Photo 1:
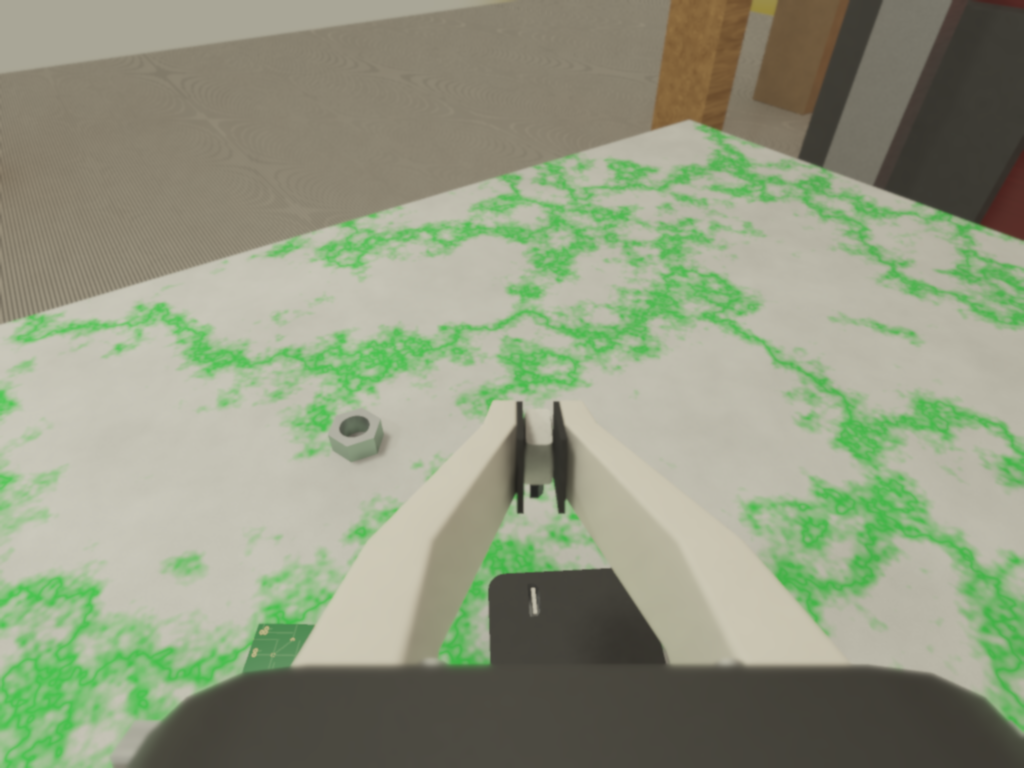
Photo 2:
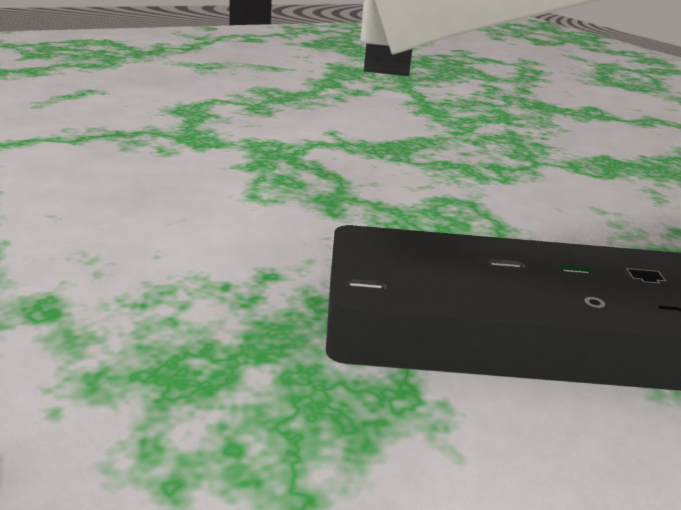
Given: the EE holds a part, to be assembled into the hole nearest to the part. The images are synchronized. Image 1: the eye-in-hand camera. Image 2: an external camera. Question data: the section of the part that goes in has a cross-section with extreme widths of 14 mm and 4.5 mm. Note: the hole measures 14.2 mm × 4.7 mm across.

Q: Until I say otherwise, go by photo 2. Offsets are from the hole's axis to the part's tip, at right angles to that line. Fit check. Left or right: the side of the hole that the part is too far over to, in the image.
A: Left
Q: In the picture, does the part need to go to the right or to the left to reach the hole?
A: It needs to go to the right.
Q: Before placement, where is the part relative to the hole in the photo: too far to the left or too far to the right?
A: It's too far to the left.
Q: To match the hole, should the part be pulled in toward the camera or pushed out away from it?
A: Pushed out
